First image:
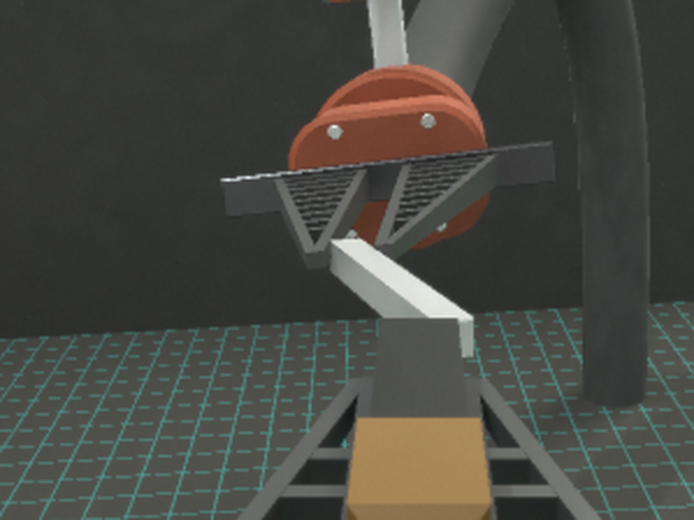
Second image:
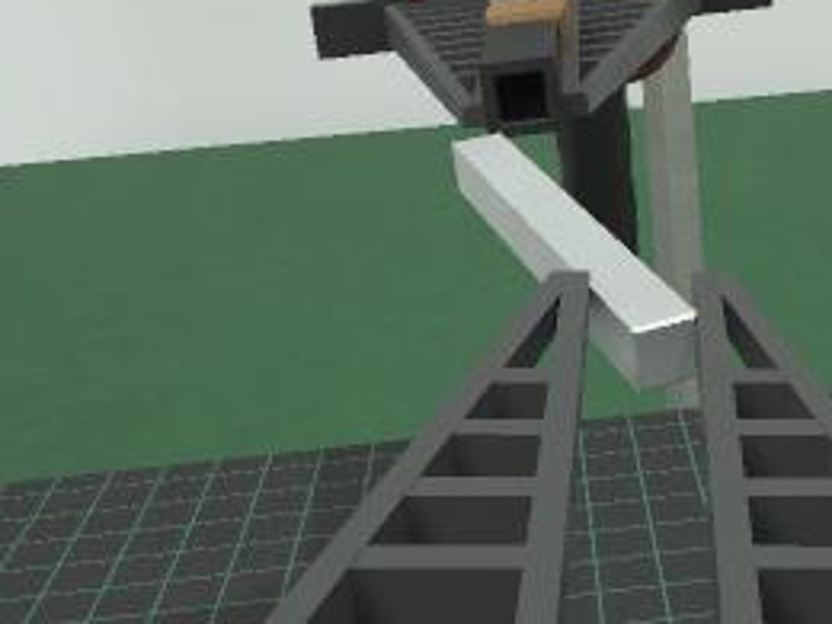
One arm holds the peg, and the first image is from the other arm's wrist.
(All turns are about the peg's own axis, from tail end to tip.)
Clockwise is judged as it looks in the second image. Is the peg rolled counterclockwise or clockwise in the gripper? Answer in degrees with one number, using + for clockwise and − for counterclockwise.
-7

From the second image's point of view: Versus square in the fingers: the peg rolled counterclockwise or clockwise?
Counterclockwise
